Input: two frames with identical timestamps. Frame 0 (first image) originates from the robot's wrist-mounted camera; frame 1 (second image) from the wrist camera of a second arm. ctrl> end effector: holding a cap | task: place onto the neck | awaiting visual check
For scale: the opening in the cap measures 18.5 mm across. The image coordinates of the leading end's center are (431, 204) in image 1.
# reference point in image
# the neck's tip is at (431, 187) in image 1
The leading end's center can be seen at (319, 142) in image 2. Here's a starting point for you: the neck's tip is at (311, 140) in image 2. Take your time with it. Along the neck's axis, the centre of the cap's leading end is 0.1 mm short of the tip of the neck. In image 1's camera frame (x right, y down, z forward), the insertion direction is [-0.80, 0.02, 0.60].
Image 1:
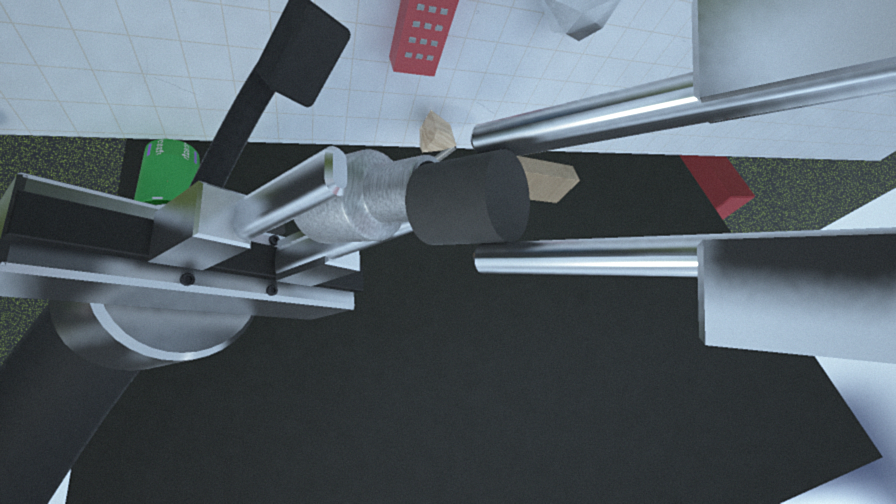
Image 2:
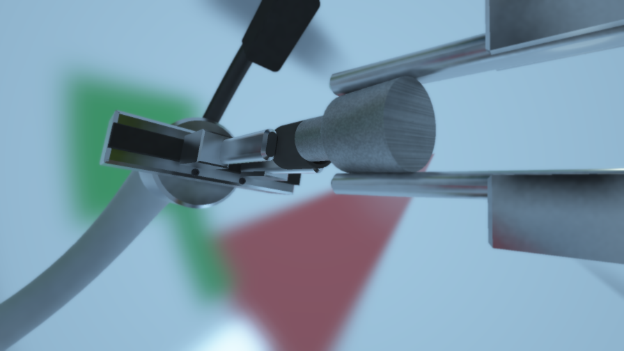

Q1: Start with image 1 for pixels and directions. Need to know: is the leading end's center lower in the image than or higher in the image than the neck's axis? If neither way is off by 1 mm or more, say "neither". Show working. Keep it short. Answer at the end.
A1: Leading end at (431, 204), neck at (431, 187)
Gap along the axis ≈ 0.1 mm
Pushed straight on, it lands at (431, 204)
Its miss has a component of 17.4 px toward the bottom of the picture
Scale that way ≈ 3.72 px/mm
Offset = 17.4 / 3.72 = 4.7 mm
Answer: Lower

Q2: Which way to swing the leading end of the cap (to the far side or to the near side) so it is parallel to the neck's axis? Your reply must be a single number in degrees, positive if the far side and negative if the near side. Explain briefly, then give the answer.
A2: If it were straight, the cap would be seen about 51° from end-on
It's seen about 51° from end-on
Its back end leans 51 - 51 = 0°
Answer: 0
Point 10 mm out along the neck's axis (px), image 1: (461, 182)
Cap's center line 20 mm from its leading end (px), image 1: (495, 197)
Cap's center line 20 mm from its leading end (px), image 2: (292, 146)
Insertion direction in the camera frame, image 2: [0.64, 0.00, -0.77]
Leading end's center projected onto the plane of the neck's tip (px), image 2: (319, 142)

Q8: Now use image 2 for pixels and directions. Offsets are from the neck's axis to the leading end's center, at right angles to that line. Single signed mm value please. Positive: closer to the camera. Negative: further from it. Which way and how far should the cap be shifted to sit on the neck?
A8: 4.6

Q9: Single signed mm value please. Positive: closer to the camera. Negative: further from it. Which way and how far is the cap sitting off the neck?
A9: -4.6
